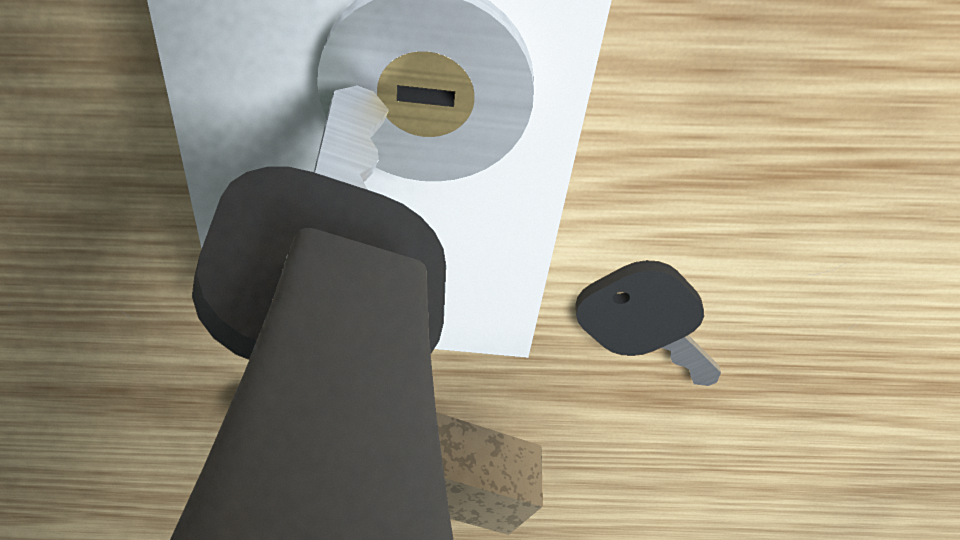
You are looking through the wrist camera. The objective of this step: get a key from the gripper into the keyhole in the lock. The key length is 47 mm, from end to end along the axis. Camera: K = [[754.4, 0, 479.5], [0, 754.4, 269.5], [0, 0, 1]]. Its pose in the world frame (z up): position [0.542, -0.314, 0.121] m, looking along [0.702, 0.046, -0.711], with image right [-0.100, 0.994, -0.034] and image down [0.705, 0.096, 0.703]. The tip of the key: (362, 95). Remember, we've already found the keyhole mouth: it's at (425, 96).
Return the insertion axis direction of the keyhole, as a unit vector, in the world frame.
[0.00, 0.00, -1.00]
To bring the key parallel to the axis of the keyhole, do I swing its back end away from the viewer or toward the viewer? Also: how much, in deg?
1 deg toward
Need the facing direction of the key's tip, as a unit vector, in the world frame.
[-0.02, -0.04, -1.00]
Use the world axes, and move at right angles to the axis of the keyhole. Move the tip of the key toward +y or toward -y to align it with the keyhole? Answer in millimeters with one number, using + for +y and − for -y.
8.7
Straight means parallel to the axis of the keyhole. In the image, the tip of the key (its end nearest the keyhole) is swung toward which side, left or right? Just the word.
left
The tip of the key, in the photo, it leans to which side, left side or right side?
left
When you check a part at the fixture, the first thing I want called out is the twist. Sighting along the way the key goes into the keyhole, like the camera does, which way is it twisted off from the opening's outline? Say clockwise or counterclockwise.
clockwise
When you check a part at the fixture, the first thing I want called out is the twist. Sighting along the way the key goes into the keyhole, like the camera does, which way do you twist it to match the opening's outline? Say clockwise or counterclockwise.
counterclockwise
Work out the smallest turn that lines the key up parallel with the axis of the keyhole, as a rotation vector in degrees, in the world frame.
[2, -1, 0]
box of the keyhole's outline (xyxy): [396, 84, 455, 107]
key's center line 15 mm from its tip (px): (350, 161)
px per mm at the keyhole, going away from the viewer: 6.1
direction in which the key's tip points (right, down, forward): [0.00, -0.72, 0.69]
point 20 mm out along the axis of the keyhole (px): (411, 183)
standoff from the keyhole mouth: 1.5 mm
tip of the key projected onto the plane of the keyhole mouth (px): (364, 89)
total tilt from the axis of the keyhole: 2 deg
